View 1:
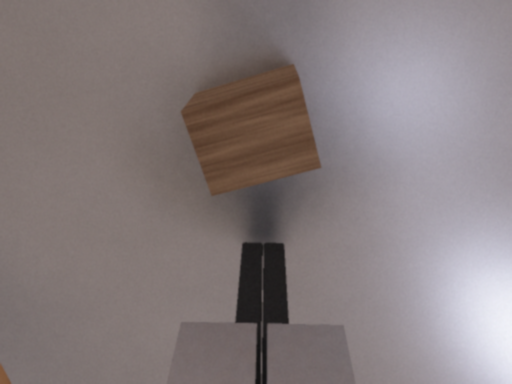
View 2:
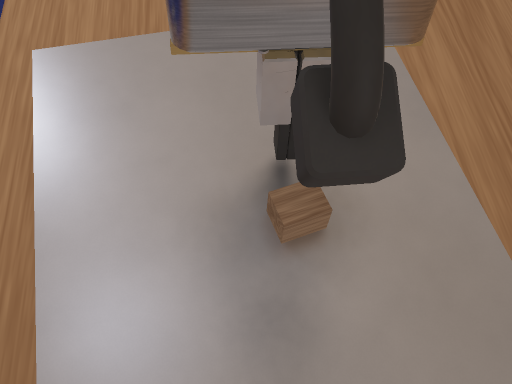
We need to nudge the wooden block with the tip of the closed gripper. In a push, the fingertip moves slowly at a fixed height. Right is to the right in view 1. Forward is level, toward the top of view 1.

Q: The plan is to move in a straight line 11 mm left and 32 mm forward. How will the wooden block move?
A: It slides, and turns clockwise by about 30° (seen from above).
